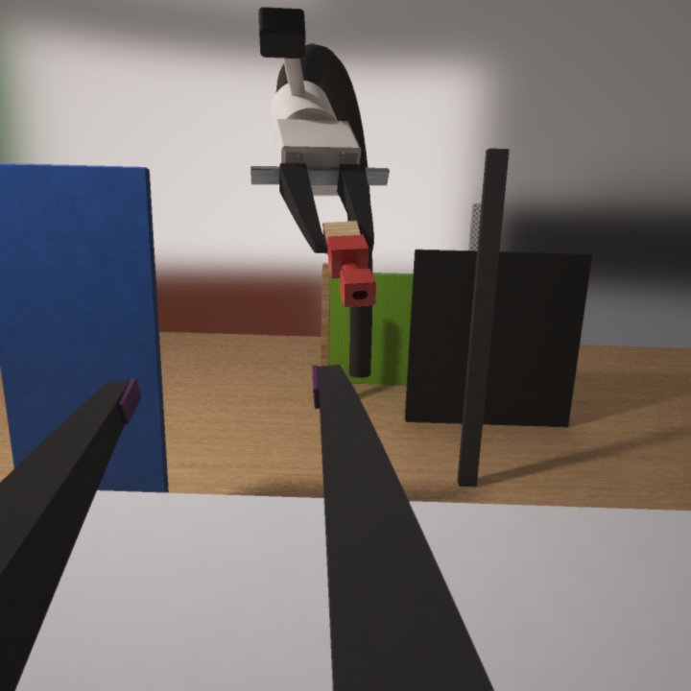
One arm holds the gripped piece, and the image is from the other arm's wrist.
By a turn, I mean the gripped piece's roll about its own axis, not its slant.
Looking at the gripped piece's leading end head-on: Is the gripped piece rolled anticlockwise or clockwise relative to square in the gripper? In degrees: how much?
4 degrees anticlockwise
